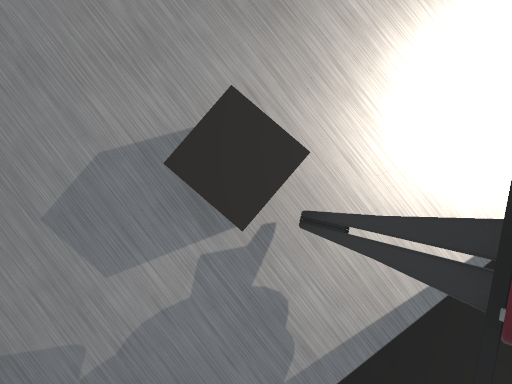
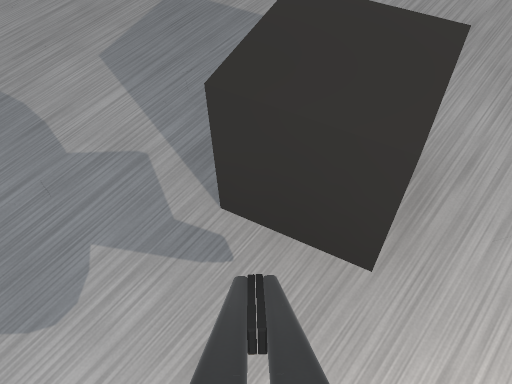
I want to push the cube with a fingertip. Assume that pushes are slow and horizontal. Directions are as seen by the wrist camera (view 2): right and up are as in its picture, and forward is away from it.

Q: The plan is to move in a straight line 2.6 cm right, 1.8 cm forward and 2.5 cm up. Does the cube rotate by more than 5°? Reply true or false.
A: true

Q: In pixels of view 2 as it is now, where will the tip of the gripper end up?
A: (332, 198)
